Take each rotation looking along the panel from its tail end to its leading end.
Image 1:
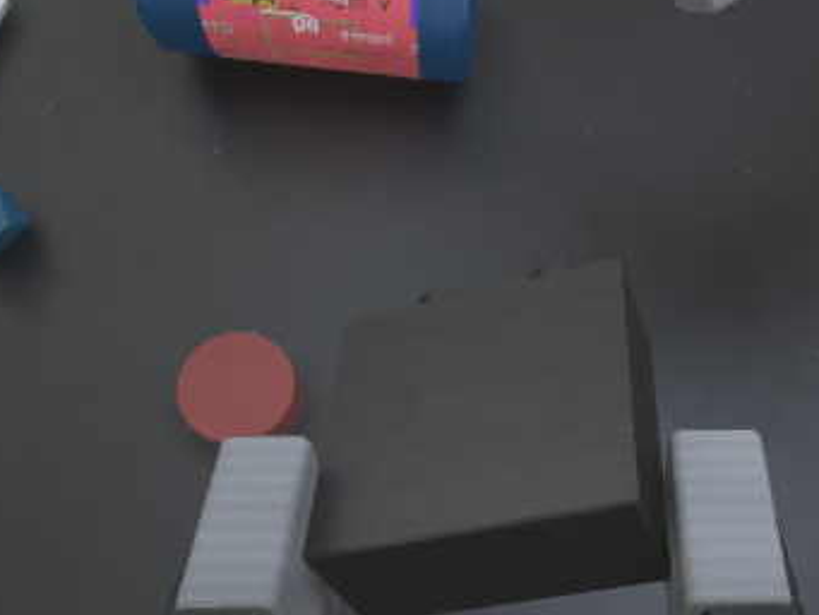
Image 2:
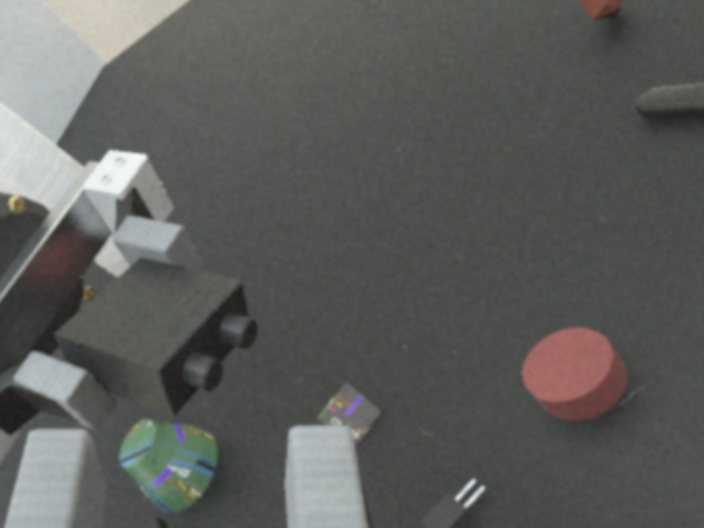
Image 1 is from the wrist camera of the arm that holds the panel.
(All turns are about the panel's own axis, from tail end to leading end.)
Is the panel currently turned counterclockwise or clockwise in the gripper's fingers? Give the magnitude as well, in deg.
counterclockwise, 16°

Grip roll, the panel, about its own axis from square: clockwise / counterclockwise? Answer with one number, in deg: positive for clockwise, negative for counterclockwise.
-16

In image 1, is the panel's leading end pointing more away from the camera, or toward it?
away
